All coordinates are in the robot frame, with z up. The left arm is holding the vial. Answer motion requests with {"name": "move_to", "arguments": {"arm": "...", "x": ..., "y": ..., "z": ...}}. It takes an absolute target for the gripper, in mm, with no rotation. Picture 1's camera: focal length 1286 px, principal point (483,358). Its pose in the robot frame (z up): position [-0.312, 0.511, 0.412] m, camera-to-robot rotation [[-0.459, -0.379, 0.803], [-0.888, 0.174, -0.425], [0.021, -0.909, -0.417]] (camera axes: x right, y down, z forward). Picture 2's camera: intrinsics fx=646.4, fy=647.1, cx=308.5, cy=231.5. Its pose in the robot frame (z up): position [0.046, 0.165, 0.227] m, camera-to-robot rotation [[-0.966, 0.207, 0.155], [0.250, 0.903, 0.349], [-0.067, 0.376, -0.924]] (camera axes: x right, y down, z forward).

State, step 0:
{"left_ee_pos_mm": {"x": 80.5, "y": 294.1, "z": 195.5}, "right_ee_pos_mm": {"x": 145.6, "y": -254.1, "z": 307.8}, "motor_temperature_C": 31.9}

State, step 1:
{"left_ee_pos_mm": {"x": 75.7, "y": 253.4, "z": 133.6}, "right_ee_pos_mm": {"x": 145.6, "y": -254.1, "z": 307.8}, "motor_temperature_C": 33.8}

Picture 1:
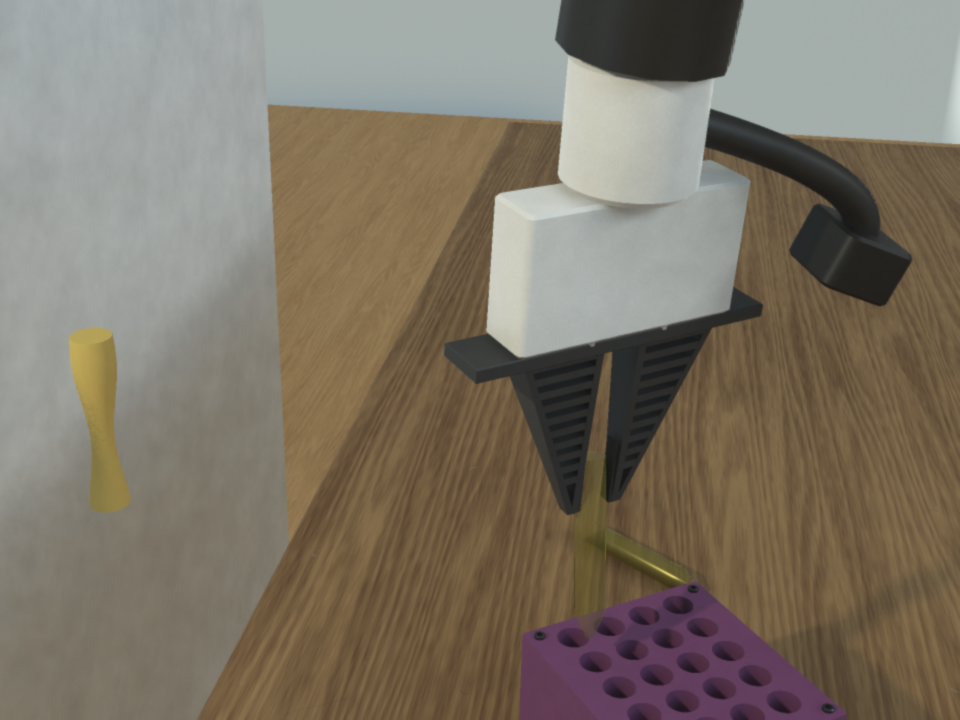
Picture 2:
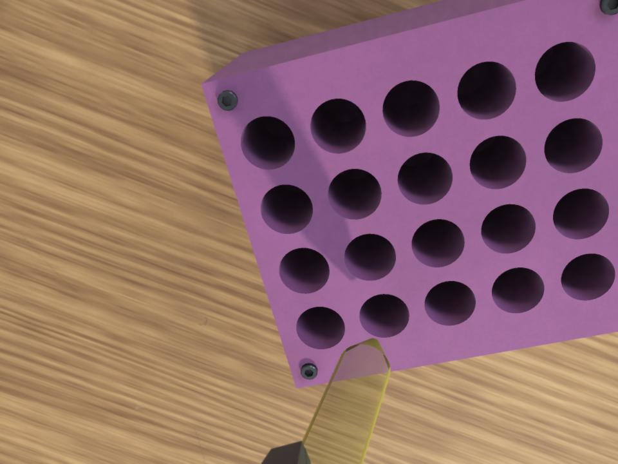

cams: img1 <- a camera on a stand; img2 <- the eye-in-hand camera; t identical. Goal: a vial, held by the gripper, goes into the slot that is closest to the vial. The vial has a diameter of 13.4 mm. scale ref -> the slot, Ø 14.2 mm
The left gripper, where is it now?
{"x": 75.7, "y": 253.4, "z": 133.6}
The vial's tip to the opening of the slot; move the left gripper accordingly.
{"name": "move_to", "arguments": {"arm": "left", "x": 72.0, "y": 251.9, "z": 122.6}}
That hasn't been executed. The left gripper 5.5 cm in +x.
{"name": "move_to", "arguments": {"arm": "left", "x": 130.7, "y": 253.4, "z": 133.6}}
